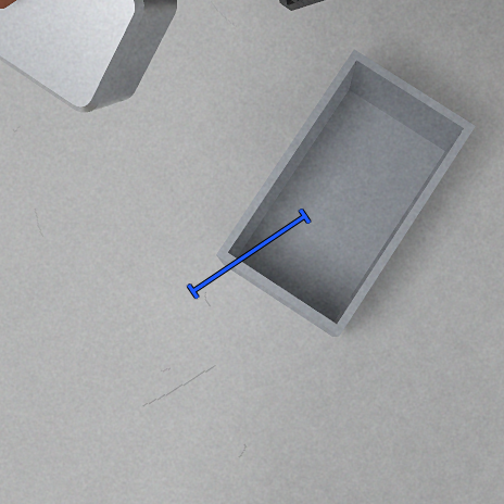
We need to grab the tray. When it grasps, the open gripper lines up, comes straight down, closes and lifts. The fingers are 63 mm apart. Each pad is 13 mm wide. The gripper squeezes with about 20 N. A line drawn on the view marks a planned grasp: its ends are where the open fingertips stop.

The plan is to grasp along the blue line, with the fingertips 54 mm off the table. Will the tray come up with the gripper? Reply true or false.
false
